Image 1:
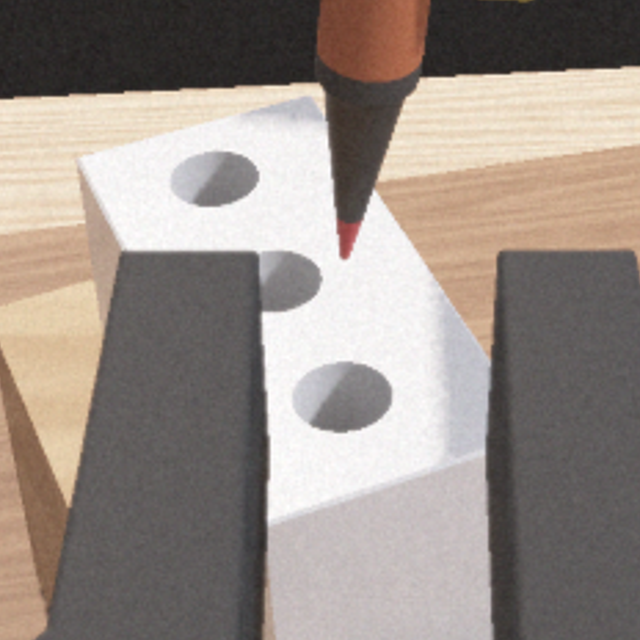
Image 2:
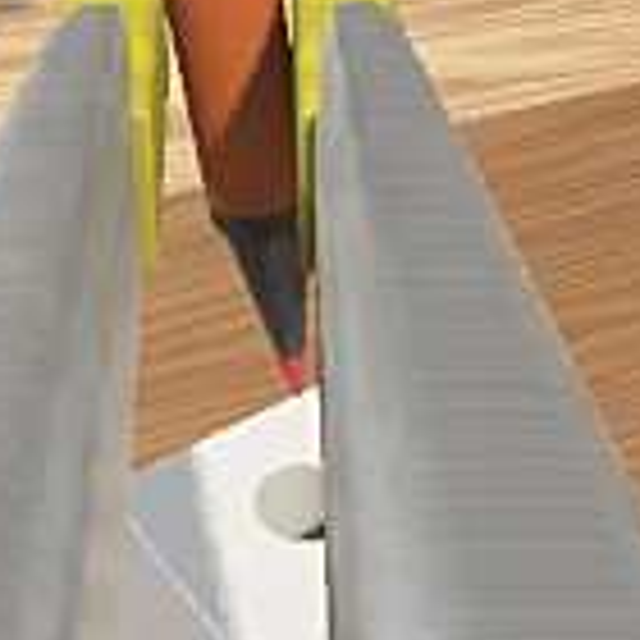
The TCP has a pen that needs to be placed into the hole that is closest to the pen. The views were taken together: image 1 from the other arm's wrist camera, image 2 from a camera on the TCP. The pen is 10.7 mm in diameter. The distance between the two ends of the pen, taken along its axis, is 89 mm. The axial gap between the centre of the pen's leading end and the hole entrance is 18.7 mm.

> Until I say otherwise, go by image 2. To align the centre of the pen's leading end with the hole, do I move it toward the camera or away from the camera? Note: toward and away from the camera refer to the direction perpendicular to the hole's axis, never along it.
away
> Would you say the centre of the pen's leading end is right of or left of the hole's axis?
left
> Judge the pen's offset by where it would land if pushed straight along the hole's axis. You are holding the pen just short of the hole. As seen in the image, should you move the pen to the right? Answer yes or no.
Yes
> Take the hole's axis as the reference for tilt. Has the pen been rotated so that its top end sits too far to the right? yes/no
no
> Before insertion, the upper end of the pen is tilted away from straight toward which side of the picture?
Left
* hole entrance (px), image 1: (342, 396)
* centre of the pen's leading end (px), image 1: (344, 257)
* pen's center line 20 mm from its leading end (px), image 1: (362, 112)
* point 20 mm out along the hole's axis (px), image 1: (333, 260)
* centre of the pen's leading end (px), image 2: (299, 393)
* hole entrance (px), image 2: (305, 502)
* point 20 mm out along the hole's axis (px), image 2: (305, 369)
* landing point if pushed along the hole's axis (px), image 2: (299, 517)
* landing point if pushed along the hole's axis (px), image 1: (352, 383)
